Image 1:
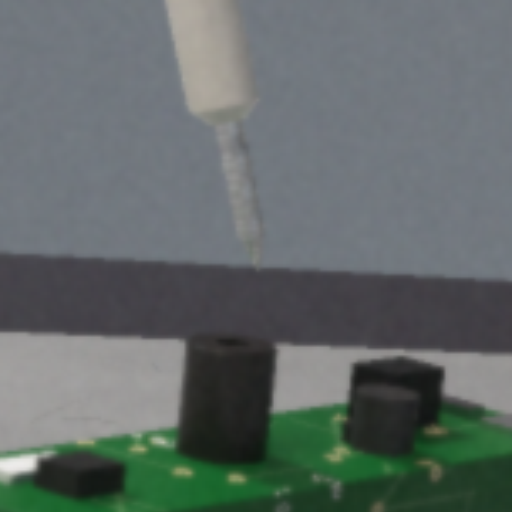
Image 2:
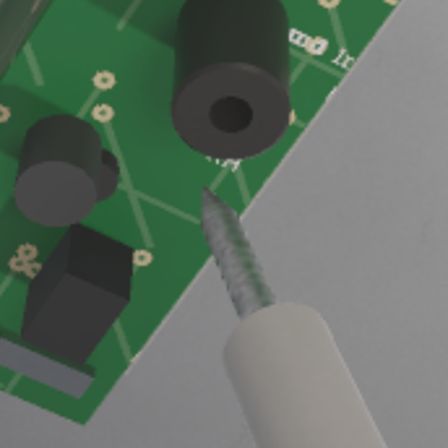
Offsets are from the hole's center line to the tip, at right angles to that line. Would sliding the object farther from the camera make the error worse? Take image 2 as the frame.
Yes

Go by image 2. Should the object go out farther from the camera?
No

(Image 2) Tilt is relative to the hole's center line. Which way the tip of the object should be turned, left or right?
It should be turned to the right.

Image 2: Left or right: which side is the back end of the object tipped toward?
Right

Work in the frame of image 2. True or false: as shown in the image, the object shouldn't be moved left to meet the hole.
True

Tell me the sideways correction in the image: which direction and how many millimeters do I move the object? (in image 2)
Right, 2 mm

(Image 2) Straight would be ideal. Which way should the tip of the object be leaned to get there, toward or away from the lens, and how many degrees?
Toward the lens, 3°

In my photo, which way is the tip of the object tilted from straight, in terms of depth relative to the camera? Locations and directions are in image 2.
Away from the camera

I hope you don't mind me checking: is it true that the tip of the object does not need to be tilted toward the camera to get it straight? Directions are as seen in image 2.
No
